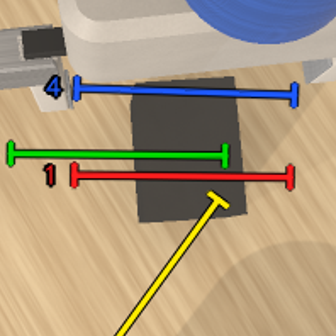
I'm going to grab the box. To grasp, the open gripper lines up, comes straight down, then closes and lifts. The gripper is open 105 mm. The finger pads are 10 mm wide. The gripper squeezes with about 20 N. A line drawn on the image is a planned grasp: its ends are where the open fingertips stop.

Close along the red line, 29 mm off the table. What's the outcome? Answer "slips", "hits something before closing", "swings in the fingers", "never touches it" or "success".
success
